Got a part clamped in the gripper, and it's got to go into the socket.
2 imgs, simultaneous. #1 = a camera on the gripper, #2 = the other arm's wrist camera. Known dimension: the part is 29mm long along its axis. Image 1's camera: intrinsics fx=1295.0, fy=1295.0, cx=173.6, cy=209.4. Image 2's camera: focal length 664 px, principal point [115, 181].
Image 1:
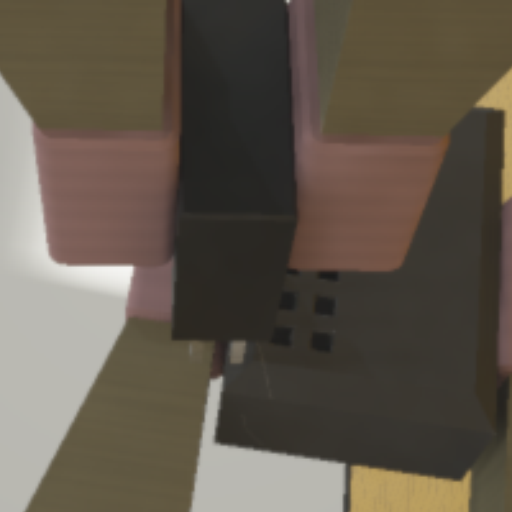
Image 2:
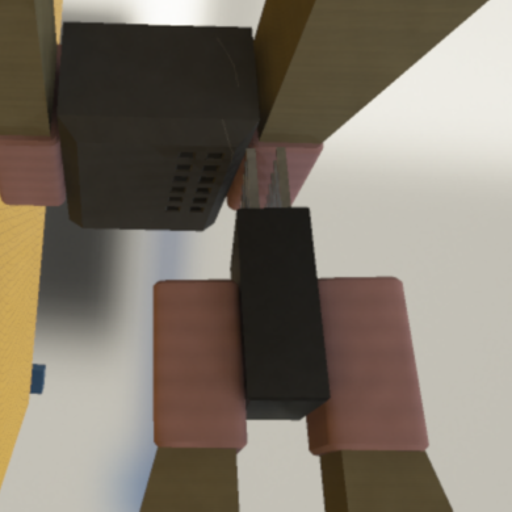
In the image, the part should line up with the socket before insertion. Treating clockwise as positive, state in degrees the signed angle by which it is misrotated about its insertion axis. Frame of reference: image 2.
-8.3°

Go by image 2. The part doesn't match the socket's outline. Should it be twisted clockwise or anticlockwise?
clockwise

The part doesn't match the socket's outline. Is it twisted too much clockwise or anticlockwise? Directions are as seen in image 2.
anticlockwise

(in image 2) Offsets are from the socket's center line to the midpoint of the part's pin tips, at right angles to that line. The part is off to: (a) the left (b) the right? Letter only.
b

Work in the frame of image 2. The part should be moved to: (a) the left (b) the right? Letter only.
a

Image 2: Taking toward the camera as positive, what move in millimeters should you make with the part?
-1.7 mm

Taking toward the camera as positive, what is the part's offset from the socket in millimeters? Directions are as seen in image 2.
1.7 mm

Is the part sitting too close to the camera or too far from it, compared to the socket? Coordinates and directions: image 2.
Too close
